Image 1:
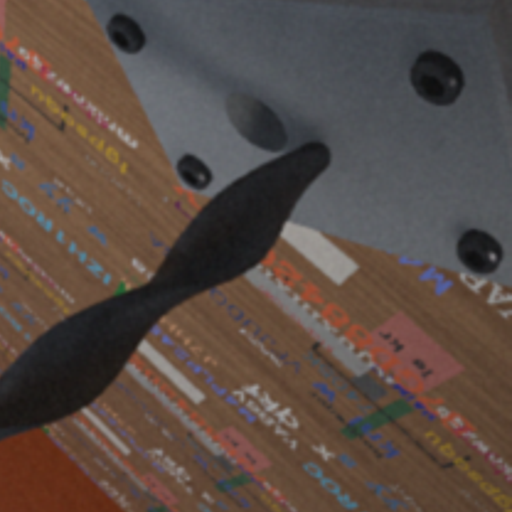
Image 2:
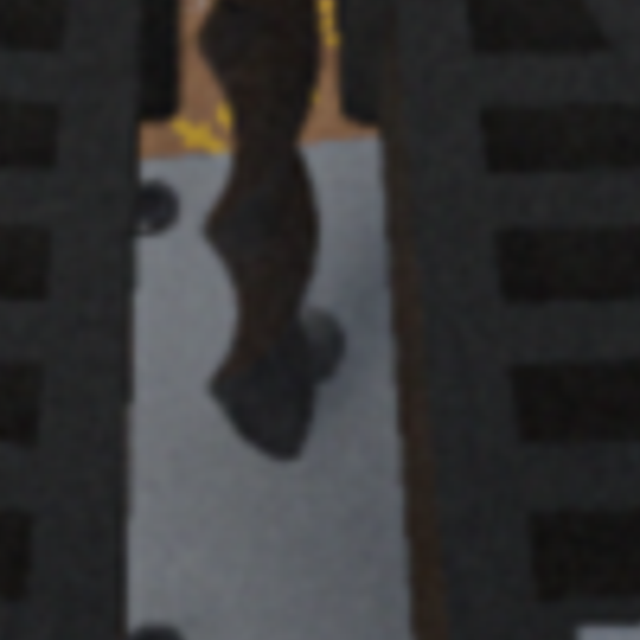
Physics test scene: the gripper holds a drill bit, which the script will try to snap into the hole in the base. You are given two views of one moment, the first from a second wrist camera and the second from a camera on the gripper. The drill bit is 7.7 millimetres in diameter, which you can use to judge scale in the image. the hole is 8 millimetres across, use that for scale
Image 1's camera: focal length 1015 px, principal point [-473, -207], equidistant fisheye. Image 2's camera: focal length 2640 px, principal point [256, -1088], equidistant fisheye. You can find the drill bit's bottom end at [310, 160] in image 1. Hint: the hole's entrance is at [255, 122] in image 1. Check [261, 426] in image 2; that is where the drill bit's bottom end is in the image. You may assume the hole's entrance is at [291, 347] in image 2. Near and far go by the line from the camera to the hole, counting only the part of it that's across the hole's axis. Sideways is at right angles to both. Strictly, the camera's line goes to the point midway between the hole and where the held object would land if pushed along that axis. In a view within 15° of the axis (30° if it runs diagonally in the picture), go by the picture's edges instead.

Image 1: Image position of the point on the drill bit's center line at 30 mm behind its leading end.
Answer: [63, 370]

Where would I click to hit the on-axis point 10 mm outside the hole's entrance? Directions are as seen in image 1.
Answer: [194, 198]

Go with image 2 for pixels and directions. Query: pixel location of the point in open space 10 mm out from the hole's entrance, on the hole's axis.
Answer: [273, 281]

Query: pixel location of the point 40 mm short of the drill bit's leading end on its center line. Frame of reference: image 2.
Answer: [259, 83]

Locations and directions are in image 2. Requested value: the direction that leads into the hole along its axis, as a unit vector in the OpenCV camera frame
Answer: [0.13, 0.86, 0.49]

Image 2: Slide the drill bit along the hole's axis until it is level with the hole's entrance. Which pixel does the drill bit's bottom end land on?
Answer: [263, 433]

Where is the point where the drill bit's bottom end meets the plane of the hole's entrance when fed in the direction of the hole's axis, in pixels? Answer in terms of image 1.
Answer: [316, 151]

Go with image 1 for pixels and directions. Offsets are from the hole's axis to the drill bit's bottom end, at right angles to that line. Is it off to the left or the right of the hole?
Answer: right

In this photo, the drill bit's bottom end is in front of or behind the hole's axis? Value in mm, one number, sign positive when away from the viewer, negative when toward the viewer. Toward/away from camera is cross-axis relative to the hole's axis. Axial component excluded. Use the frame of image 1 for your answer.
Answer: -3

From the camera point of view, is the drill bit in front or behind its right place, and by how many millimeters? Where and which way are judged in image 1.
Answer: In front, 3 mm

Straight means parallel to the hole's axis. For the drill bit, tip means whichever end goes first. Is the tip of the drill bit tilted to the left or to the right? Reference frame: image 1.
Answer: The tip is tilted to the right.

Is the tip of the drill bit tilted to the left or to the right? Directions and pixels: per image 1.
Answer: The tip is tilted to the right.

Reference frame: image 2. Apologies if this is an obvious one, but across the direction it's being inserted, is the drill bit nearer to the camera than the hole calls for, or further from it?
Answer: nearer

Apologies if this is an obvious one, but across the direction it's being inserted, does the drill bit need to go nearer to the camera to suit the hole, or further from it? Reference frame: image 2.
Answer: further
